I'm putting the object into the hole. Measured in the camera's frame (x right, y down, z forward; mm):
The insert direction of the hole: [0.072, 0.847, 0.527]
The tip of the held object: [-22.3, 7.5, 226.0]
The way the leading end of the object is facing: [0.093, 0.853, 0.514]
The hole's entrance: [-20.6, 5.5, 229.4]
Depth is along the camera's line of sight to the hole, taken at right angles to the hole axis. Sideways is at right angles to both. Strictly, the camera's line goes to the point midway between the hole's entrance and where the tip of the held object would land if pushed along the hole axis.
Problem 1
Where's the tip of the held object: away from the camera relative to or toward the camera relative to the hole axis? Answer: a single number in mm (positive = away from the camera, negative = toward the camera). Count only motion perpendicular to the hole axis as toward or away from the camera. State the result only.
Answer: -4

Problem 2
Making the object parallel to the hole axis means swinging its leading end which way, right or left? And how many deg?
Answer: left, 1 deg

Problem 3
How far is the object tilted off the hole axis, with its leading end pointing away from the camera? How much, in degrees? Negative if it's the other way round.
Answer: -1

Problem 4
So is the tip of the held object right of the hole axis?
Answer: no
